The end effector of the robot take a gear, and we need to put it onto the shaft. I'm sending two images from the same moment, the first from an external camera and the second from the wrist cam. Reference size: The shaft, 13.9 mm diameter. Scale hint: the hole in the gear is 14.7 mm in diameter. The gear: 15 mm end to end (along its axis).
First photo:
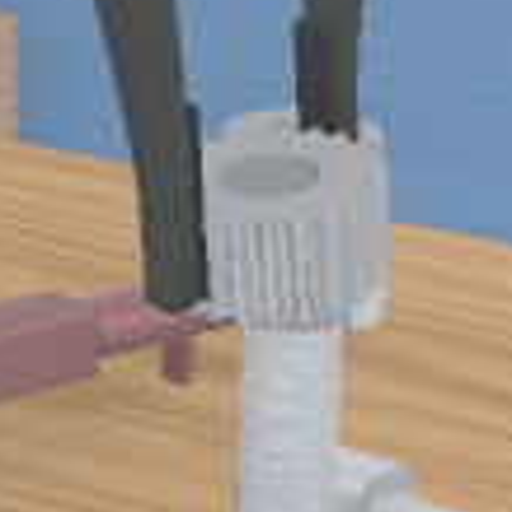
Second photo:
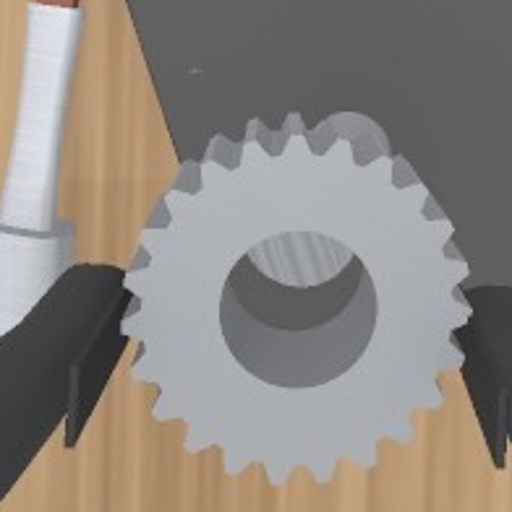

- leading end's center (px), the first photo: (277, 272)
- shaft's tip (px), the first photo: (293, 317)
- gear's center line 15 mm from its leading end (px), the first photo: (269, 177)
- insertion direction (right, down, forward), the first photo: [-0.05, 0.95, 0.32]
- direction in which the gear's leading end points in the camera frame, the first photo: [0.05, 0.89, 0.46]
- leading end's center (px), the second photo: (295, 263)
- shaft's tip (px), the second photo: (299, 225)
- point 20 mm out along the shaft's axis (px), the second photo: (266, 274)
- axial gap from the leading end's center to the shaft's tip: 6.4 mm
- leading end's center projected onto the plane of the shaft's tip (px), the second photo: (304, 248)
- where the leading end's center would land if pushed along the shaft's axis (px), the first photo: (276, 315)

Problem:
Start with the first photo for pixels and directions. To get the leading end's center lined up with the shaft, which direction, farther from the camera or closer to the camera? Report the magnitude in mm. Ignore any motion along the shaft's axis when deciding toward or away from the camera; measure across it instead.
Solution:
closer, 0.7 mm

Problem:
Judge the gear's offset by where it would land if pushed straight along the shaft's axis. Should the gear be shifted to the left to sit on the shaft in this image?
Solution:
No

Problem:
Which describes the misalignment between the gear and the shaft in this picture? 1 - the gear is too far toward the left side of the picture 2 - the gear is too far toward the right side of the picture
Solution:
1

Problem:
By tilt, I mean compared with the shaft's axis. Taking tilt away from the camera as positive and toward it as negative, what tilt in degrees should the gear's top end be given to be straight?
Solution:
+9°

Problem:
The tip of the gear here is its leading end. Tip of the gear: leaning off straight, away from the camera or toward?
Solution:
Away

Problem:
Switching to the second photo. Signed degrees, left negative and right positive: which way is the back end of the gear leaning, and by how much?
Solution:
+10°

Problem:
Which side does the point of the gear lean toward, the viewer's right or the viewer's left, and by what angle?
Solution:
The viewer's left, 10°

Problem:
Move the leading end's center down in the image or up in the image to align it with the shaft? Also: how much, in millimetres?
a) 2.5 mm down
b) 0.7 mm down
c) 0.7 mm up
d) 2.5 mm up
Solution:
d

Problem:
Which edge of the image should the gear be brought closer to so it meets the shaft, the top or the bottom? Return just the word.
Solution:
top
